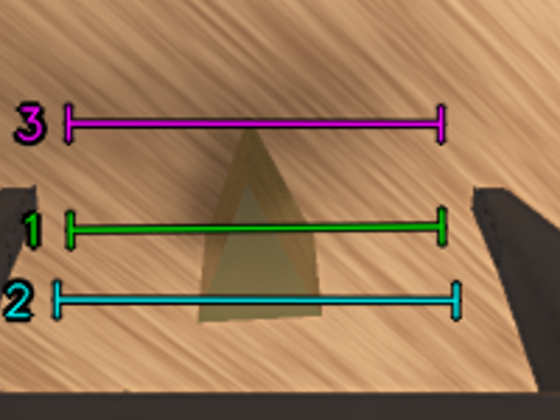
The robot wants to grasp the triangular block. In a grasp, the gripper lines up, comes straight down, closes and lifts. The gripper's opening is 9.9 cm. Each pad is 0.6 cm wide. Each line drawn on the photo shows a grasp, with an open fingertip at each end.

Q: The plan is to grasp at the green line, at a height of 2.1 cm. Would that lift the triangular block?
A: Yes.
